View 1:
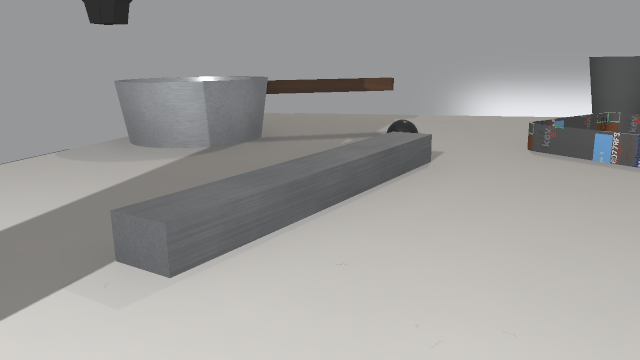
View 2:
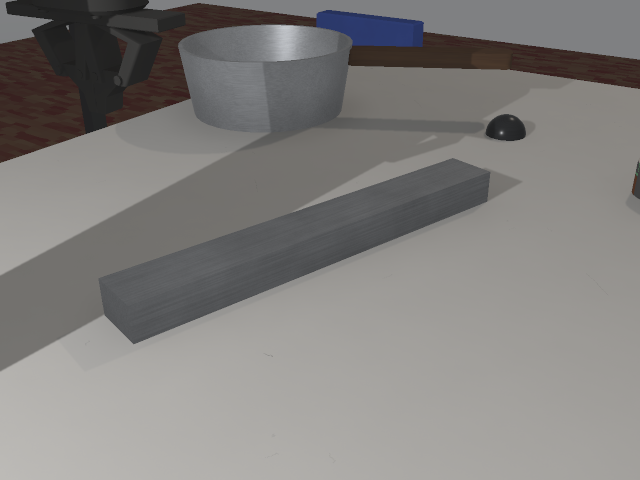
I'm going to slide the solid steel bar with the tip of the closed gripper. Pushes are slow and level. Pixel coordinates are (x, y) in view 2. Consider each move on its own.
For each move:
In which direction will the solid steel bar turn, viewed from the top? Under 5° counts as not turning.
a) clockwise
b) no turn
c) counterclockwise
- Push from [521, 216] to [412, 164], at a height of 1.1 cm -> c
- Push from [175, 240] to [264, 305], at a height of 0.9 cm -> c
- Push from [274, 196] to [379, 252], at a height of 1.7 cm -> a
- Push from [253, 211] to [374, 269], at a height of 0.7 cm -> c
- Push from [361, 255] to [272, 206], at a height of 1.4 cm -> a
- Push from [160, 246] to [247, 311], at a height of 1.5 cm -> c
